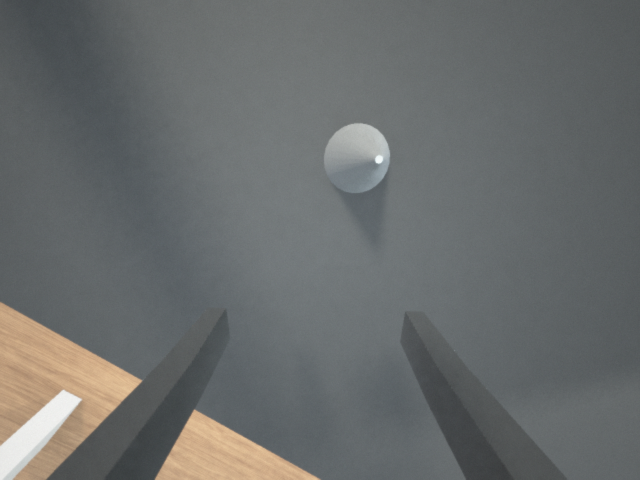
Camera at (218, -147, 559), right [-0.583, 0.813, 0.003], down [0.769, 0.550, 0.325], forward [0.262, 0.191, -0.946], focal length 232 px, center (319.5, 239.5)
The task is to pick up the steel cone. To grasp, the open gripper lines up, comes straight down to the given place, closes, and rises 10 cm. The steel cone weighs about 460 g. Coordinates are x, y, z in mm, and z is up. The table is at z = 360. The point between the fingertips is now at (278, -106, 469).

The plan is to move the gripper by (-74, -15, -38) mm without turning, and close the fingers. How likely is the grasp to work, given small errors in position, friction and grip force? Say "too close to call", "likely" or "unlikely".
too close to call

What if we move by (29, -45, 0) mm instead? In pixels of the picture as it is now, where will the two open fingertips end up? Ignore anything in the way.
(112, 320) and (289, 323)

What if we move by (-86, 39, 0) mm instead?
(416, 228) and (616, 232)

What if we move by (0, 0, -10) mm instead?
(235, 310) and (395, 313)

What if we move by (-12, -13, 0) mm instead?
(214, 291) and (398, 294)

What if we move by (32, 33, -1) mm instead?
(254, 393) and (407, 395)

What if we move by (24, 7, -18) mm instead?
(231, 336) and (373, 339)

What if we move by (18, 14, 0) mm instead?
(236, 361) and (399, 363)

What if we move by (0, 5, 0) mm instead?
(237, 328) and (409, 331)
